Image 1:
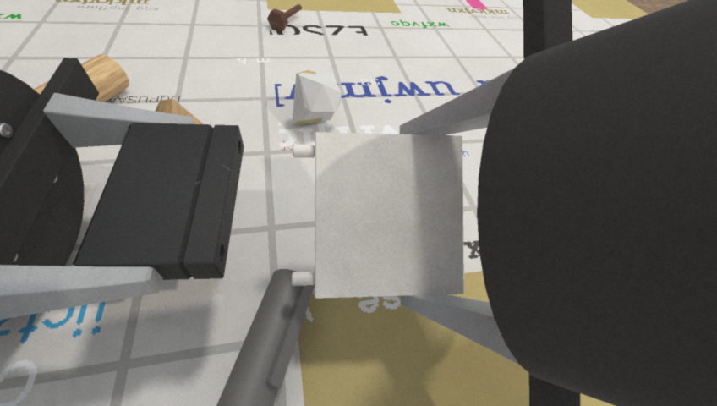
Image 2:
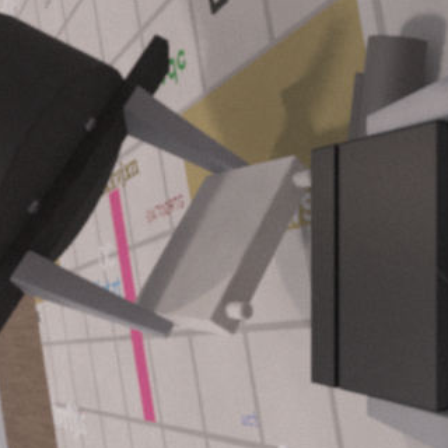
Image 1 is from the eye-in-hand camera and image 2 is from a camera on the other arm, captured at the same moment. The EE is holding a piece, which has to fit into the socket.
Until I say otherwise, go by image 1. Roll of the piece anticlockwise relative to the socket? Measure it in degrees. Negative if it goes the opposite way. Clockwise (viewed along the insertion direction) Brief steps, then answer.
Across its leading end, its midline runs from (292, 285) to (292, 144)
Matched to the socket, that would run from (289, 281) to (295, 160)
So it's rolled about 32° anticlockwise
=> 32

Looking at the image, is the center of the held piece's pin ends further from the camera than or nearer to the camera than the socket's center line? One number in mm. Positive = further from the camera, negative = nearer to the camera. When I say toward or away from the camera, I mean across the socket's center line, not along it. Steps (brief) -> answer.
Image 1: leading end at (292, 214), socket at (232, 195)
Image 2: leading end at (282, 241), socket at (328, 266)
Let g be the gap along the axis, d the offset away from image 1's camera, and s the offset downward in image 1
s ≈ 6.9 mm
In image 1 it looks 20.5 mm out along the axis: 0.97 g + 0.23 d - 0.01 s = 20.5
In image 2 it looks 13.3 mm out along the axis: 0.67 g - 0.62 d - 0.41 s = 13.3
Solving: g = 21.8 mm, d = -2.5 mm
=> -2.5

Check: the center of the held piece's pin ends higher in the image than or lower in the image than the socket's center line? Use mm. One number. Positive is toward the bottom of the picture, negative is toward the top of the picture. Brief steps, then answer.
Leading end at (292, 214), socket at (232, 195)
Gap along the axis ≈ 21.7 mm
Pushed straight in, it lands at (230, 214)
Its miss has a component of 19.3 px toward the bottom of the picture
Scale that way ≈ 2.8 px/mm
Offset = 19.3 / 2.8 = 6.9 mm
=> 6.9
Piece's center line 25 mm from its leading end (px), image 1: (361, 214)
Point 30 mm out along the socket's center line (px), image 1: (315, 195)
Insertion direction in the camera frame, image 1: [-0.99, 0.00, -0.11]
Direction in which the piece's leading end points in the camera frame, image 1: [-0.99, 0.00, -0.11]
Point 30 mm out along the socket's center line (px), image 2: (260, 266)
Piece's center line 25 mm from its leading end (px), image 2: (234, 243)
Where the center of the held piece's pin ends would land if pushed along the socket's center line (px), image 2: (333, 238)

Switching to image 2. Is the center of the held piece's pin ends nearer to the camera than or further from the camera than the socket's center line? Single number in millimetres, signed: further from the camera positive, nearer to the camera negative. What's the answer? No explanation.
2.0
